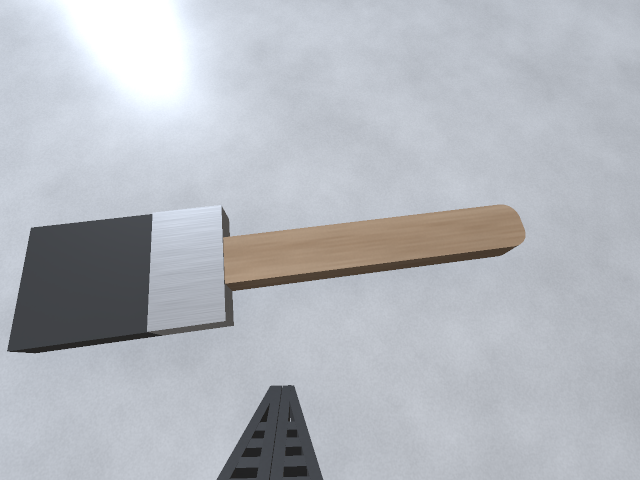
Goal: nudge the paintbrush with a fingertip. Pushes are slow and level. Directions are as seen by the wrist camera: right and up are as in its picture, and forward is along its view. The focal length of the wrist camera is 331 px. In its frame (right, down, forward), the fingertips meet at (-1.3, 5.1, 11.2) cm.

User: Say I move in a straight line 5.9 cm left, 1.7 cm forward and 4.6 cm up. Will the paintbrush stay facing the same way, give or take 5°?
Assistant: No

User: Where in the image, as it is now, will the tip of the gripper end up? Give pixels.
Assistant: (135, 253)
